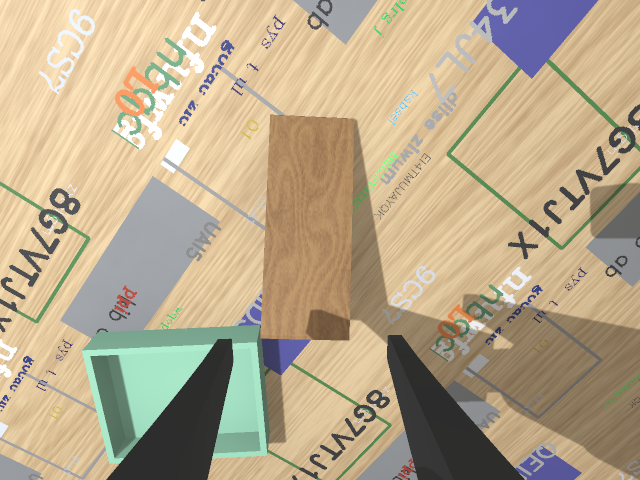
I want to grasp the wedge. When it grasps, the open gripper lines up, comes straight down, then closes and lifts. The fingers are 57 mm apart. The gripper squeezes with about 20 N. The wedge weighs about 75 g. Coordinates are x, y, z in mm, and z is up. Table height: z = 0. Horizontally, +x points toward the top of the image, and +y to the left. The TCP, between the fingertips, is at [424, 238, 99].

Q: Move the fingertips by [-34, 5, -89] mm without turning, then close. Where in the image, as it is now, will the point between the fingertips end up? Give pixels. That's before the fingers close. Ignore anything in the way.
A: [301, 313]

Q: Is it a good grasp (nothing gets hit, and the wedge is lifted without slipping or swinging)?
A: Yes

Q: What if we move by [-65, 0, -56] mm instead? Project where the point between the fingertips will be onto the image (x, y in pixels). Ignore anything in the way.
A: [310, 393]

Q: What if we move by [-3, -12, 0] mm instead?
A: [343, 354]

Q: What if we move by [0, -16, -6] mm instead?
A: [352, 337]

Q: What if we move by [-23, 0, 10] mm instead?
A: [311, 419]
